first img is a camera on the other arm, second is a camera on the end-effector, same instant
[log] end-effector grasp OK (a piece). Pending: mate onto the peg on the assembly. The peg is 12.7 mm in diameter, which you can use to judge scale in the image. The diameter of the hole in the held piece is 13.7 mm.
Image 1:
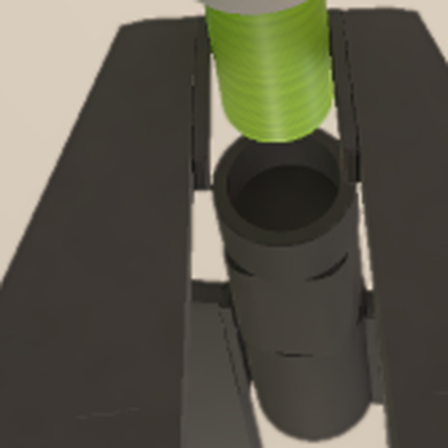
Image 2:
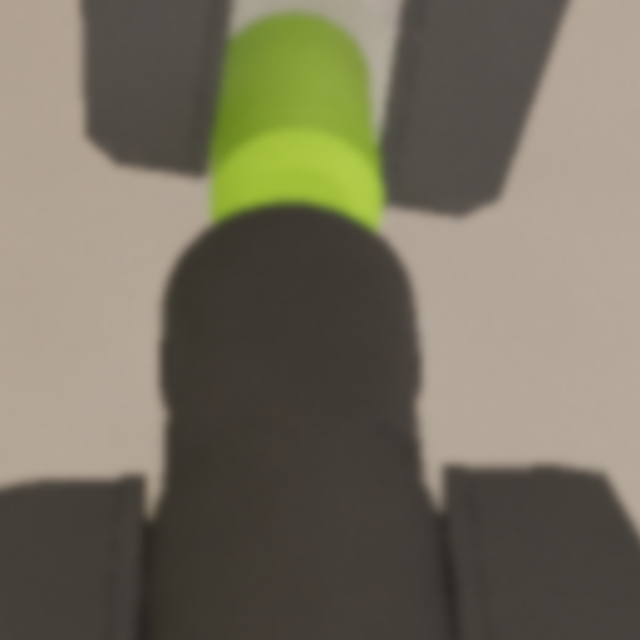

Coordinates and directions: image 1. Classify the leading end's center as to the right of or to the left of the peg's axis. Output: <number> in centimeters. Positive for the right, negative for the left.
-0.1
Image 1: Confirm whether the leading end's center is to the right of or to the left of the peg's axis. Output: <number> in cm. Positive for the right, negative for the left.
-0.1
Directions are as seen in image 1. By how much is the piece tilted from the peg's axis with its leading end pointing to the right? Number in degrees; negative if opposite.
-1
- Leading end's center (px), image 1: (283, 180)
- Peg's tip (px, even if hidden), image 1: (279, 105)
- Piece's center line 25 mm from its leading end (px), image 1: (299, 282)
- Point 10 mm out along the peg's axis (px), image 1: (285, 155)
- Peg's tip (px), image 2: (296, 220)
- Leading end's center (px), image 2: (288, 313)
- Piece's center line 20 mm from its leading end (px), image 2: (293, 465)
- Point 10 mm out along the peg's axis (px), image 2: (297, 282)
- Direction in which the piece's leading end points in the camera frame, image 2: [-0.02, -0.43, 0.90]
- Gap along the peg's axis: 1.5 cm
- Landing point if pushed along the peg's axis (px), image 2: (287, 217)
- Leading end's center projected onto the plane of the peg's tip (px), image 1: (273, 107)
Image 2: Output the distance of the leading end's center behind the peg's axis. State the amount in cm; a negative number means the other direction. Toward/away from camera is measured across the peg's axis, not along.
0.0
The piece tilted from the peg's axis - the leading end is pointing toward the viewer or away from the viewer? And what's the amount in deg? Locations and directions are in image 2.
Toward, 1 degree
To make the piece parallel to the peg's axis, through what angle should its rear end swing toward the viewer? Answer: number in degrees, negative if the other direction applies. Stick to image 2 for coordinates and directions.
+1
